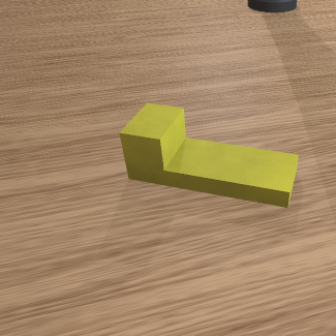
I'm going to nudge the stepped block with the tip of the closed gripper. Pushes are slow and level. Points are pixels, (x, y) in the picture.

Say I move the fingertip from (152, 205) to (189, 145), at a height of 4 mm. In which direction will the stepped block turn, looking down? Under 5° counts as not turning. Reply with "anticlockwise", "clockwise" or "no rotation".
clockwise
